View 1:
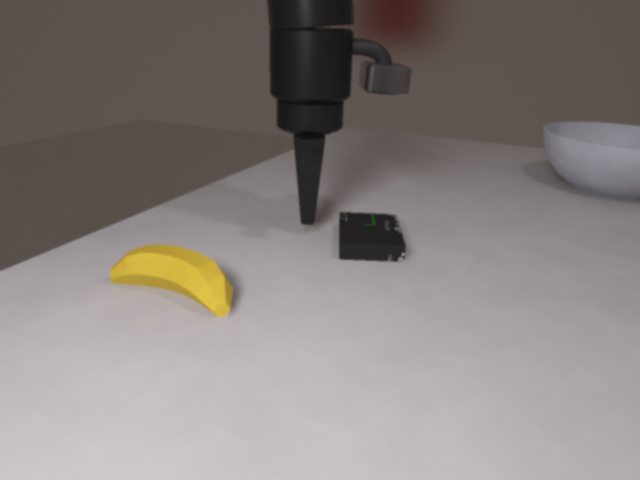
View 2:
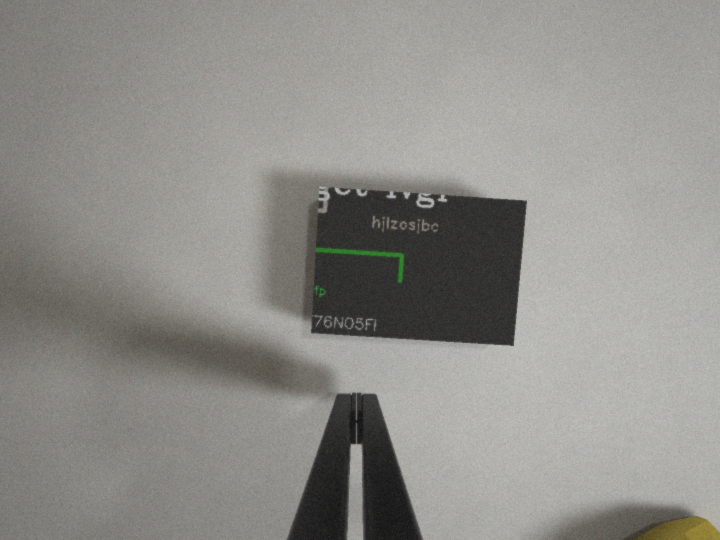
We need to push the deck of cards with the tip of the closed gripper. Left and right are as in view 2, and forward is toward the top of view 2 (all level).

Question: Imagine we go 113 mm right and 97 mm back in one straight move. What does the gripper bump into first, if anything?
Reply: The banana
